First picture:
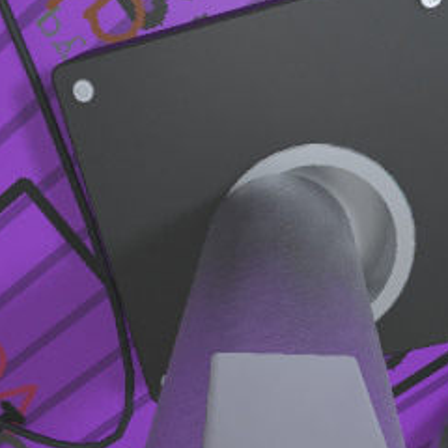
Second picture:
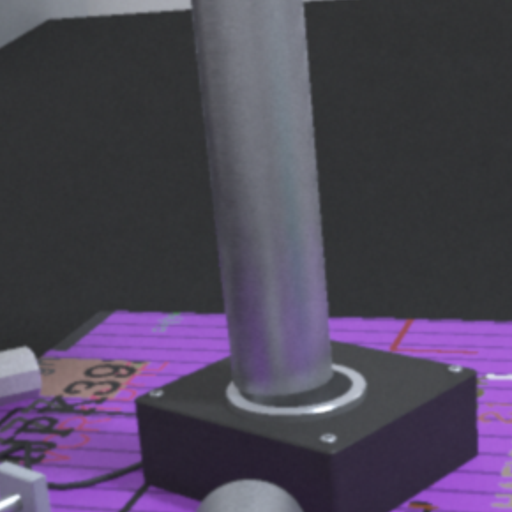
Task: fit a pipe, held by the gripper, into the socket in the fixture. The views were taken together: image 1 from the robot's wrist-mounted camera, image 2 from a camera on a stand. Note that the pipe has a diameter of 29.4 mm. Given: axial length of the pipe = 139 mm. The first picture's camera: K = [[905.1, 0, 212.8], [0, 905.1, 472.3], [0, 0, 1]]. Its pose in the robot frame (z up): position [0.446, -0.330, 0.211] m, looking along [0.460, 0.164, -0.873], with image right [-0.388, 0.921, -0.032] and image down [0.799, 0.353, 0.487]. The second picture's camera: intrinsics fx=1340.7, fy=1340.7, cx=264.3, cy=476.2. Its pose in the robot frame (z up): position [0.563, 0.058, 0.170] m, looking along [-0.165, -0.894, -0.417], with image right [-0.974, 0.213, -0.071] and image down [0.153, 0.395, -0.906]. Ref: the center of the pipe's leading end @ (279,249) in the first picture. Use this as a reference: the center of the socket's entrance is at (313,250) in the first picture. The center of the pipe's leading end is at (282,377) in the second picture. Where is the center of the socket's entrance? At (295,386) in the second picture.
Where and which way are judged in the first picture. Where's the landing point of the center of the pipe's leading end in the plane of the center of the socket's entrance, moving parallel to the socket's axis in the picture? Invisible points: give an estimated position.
(279,248)
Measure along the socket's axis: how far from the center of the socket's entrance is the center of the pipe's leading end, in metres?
0.0007 m
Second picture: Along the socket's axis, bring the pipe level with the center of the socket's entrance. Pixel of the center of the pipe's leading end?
(283,380)
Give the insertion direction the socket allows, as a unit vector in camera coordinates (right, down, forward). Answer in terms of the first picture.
[0.03, -0.49, 0.87]
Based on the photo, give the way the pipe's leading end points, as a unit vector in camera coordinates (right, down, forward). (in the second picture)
[0.10, 0.92, 0.39]
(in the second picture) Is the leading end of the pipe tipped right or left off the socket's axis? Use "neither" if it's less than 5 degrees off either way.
neither
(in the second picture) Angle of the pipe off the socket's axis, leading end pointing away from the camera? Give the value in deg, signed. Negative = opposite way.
-2
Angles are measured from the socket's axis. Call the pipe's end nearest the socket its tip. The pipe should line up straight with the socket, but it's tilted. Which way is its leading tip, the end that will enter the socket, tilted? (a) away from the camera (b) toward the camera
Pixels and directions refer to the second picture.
b
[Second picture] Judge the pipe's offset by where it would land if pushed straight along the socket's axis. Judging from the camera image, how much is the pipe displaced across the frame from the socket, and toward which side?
3.6 mm toward the left
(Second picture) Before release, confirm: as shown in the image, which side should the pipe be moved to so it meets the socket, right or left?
Right
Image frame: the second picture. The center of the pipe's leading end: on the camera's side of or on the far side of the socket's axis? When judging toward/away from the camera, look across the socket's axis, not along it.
far side
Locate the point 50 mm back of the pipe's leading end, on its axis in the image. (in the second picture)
(266,208)
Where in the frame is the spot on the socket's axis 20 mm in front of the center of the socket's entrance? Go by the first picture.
(320,281)
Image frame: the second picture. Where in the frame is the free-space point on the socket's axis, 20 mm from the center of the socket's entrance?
(291,320)
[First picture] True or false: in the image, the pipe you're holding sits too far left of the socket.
True
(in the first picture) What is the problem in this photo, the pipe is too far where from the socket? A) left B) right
A
